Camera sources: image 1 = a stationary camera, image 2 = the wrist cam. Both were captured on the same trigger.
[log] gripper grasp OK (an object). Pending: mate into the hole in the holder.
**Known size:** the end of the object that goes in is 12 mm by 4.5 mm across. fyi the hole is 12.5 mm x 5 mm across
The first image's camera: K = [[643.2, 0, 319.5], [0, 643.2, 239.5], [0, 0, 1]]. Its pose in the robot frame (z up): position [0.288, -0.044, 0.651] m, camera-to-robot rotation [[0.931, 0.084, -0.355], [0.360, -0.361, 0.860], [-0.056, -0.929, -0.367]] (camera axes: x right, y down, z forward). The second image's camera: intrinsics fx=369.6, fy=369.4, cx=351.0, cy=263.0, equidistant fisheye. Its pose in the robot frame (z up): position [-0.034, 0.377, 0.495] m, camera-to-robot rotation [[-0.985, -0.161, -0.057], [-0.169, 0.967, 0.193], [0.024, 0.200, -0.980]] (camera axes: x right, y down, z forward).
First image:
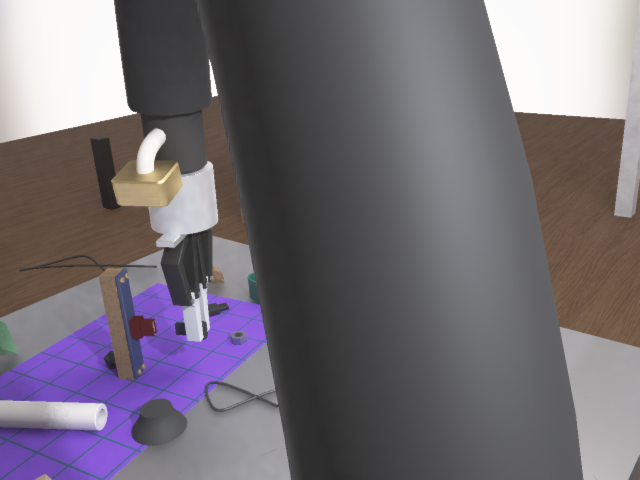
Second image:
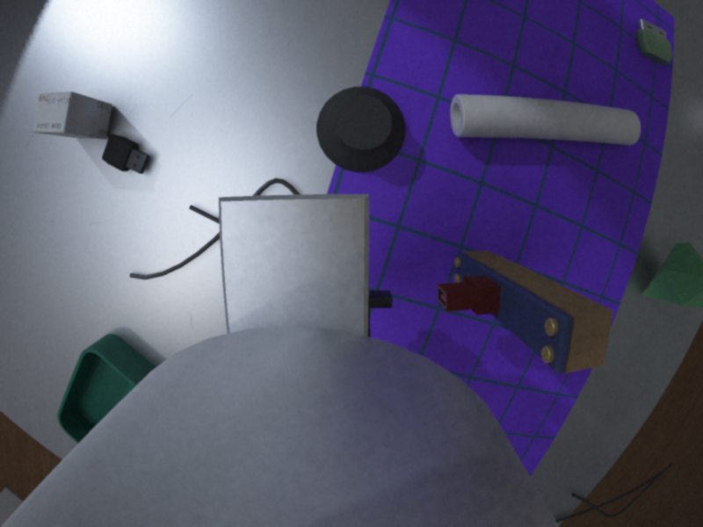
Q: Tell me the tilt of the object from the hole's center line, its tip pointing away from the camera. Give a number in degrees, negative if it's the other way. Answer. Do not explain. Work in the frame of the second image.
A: 0
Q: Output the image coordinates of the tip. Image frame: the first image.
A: [176, 328]
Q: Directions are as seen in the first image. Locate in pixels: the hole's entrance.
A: [154, 327]
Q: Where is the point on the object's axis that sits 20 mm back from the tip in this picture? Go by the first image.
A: [195, 329]
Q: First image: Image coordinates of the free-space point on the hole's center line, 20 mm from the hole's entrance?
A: [173, 328]
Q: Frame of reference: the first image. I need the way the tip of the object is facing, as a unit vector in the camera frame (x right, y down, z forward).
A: [-0.98, -0.04, 0.20]
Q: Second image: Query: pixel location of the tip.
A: [391, 298]
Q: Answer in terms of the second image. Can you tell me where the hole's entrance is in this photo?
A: [442, 297]
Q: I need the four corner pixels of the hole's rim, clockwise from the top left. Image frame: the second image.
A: [438, 287], [445, 295], [445, 306], [438, 298]
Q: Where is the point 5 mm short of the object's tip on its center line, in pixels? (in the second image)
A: [379, 299]
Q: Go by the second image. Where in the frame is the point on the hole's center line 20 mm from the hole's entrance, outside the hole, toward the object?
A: [396, 300]
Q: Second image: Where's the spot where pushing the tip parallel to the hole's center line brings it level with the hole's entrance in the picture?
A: [442, 295]
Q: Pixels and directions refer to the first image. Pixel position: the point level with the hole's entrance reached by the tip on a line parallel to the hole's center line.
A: [154, 327]
